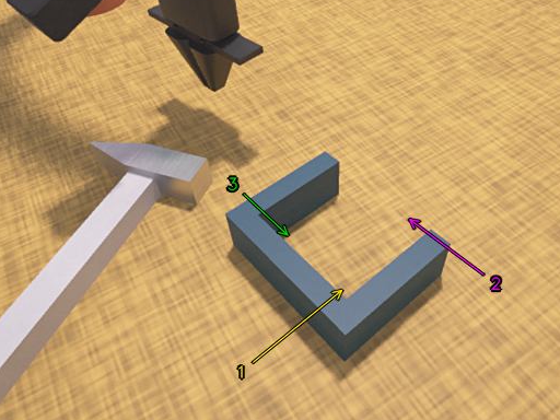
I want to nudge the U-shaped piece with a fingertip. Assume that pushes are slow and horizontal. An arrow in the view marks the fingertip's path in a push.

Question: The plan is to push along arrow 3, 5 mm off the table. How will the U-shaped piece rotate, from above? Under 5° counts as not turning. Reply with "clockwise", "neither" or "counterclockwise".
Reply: neither
